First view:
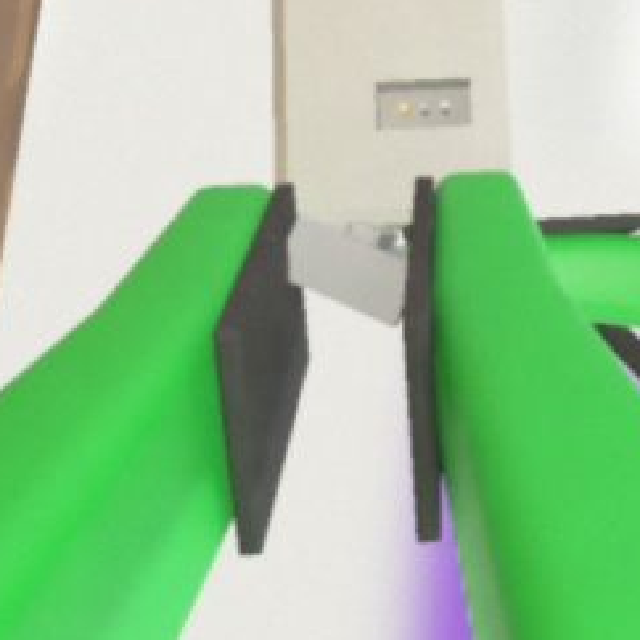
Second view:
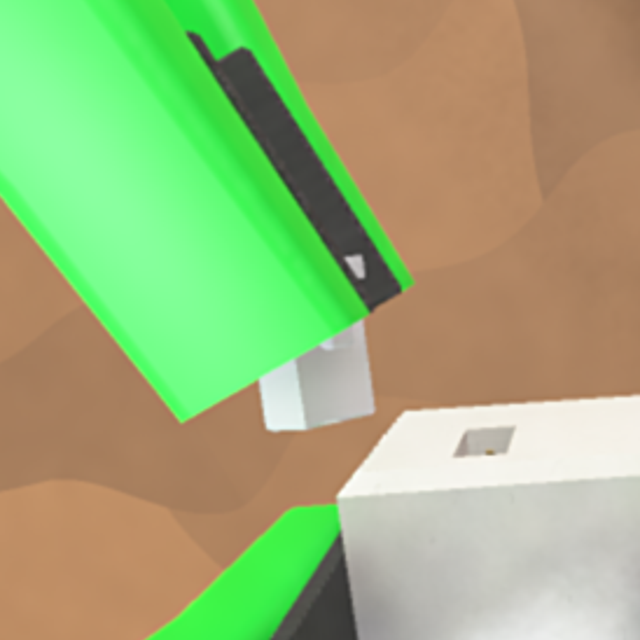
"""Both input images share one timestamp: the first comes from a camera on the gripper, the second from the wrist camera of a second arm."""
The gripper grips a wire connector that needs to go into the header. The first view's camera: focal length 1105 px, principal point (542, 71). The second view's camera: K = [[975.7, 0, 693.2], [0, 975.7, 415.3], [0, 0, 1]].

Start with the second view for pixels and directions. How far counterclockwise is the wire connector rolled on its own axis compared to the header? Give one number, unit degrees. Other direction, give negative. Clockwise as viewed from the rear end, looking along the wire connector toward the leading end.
-27

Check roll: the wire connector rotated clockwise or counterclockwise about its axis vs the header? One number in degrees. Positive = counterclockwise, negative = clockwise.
-27

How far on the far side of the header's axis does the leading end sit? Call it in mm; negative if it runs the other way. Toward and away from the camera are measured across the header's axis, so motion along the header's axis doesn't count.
7.4

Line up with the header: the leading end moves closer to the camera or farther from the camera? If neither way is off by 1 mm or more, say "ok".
closer

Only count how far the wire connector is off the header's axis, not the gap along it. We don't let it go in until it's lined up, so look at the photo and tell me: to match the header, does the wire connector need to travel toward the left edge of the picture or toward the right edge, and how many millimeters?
Toward the right edge, 13.9 mm

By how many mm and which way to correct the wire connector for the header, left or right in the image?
13.9 mm right

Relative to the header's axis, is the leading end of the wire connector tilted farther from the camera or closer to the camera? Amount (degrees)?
closer, 7°

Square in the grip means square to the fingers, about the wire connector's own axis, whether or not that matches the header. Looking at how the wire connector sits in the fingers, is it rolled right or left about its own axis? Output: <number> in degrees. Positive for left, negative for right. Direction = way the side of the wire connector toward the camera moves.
27

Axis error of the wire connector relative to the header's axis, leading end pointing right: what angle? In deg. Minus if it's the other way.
0

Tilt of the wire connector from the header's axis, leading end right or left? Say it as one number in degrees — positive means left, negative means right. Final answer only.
0

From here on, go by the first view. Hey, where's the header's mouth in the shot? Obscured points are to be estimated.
(423, 103)

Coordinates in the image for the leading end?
(384, 266)

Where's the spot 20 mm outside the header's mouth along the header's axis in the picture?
(410, 64)

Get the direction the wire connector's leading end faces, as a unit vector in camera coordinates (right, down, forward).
[0.07, 0.15, 0.99]

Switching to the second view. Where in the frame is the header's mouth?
(485, 440)

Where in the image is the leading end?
(323, 422)

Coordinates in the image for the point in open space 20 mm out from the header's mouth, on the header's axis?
(461, 214)

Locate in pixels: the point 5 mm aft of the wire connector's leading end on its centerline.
(315, 368)

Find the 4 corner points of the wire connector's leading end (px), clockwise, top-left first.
(266, 431), (338, 414), (375, 413), (305, 430)

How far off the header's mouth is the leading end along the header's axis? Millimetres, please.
1.7 mm

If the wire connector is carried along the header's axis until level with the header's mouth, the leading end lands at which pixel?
(325, 440)

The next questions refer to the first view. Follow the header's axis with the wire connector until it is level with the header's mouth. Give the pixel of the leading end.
(386, 266)
